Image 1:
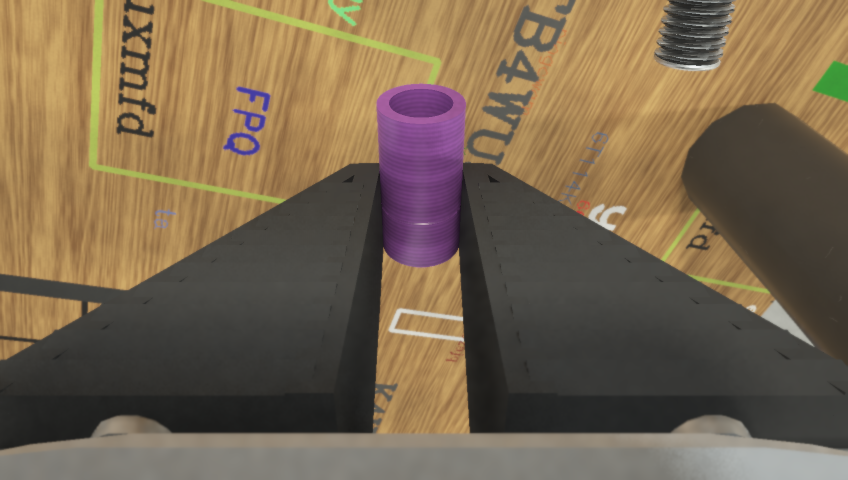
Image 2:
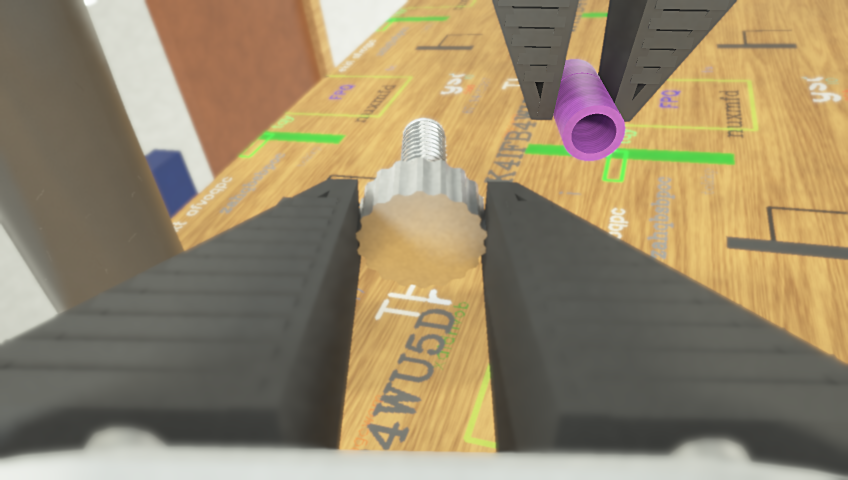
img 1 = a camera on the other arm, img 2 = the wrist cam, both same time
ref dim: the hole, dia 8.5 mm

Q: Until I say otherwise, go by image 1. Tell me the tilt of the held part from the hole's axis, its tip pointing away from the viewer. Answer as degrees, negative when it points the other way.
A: -5

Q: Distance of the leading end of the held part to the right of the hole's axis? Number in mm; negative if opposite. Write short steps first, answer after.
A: Tip at (685, 61), hole at (421, 102)
Gap along the axis ≈ 6.6 mm
Pushed straight in, it lands at (672, 110)
Its miss has a component of 250.3 px to the right
Scale that way ≈ 7.77 px/mm
Offset = 250.3 / 7.77 = 32.2 mm
Final answer: 32.2
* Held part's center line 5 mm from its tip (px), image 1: (695, 19)
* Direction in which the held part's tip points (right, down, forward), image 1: [0.00, 0.84, 0.54]
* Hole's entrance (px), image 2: (593, 134)
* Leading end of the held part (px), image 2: (424, 135)
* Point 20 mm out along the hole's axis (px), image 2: (619, 190)
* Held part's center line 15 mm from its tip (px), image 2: (422, 186)
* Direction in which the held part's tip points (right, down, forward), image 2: [0.02, -0.67, 0.75]
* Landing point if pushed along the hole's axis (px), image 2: (424, 119)
